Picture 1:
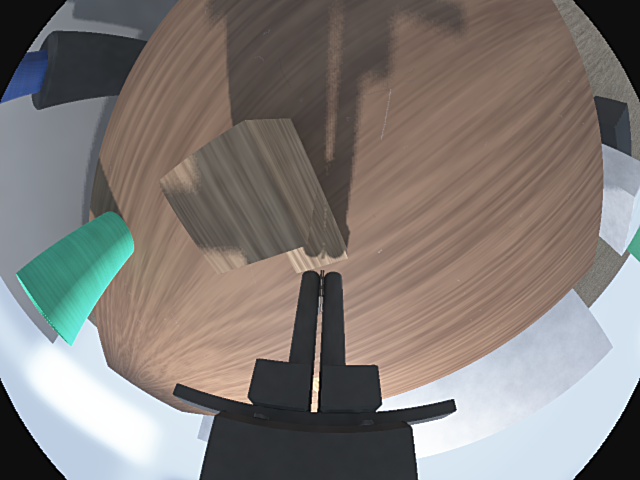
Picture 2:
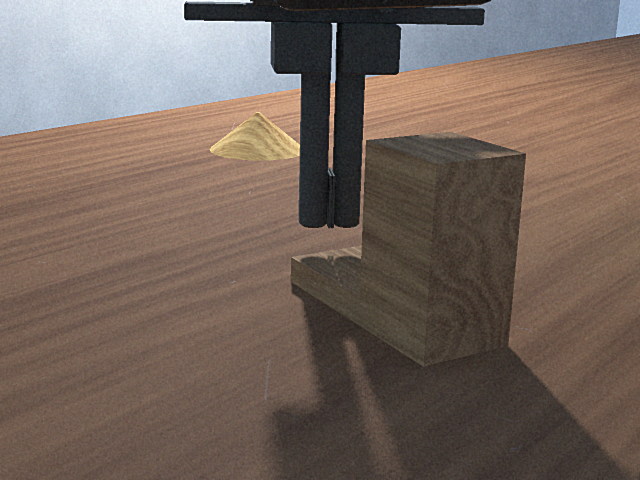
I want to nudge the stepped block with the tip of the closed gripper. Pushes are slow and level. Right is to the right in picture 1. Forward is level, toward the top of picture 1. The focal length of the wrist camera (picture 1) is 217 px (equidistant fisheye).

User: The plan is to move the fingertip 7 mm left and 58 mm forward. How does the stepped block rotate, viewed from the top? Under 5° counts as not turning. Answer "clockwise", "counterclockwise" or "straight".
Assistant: counterclockwise

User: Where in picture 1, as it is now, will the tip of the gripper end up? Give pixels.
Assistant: (307, 183)

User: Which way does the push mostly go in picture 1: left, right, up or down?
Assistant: up

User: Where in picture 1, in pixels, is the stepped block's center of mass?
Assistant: (268, 190)
